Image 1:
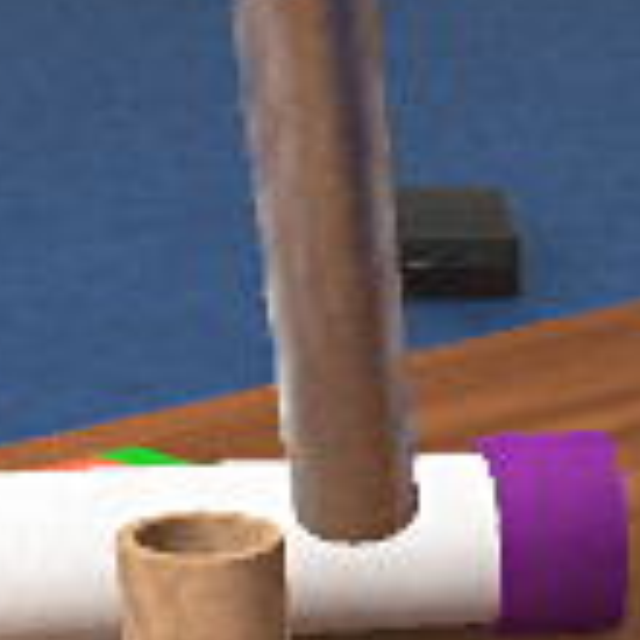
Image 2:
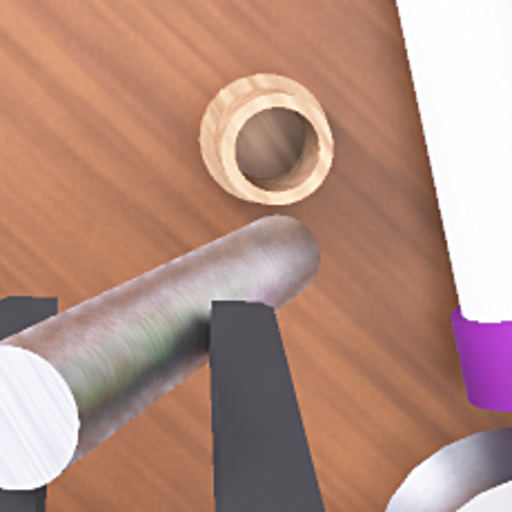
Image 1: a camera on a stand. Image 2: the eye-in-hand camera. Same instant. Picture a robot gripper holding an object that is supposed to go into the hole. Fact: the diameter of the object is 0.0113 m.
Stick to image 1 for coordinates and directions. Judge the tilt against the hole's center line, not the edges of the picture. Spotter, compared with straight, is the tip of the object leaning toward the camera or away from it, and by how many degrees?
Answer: Away from the camera, 19°
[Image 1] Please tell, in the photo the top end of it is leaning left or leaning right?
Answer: left
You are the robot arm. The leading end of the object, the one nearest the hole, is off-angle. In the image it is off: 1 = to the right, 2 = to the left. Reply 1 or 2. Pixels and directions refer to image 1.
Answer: 1
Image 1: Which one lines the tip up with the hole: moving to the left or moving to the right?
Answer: Left
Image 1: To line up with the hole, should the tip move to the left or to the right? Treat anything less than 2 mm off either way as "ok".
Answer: Left
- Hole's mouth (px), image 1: (199, 535)
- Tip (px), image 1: (355, 506)
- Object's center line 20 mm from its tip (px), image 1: (335, 314)
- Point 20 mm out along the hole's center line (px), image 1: (182, 311)
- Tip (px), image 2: (278, 257)
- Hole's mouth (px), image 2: (277, 149)
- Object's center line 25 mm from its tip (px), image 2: (227, 287)
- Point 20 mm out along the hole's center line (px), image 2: (293, 164)
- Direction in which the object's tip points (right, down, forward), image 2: [0.35, -0.15, 0.92]
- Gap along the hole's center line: 3 mm
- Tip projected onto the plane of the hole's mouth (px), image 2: (276, 253)
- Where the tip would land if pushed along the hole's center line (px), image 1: (357, 538)
